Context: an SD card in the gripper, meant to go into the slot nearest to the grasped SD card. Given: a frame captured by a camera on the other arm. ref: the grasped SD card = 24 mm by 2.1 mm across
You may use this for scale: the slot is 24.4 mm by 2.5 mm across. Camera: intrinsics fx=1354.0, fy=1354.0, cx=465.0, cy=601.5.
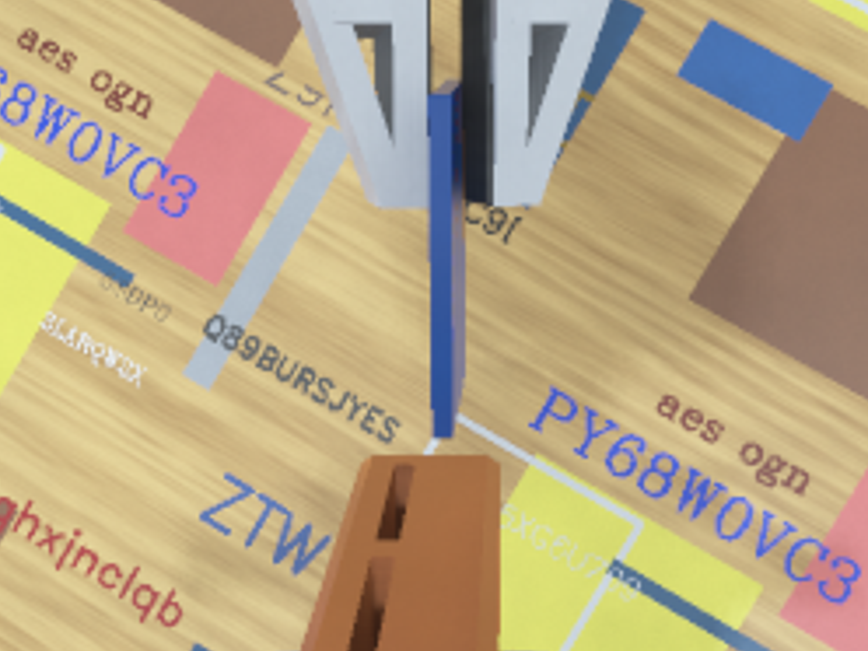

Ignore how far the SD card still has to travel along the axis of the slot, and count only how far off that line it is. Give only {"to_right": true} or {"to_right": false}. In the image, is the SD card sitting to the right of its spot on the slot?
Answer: {"to_right": true}
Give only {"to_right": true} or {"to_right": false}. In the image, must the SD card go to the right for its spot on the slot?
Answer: {"to_right": false}
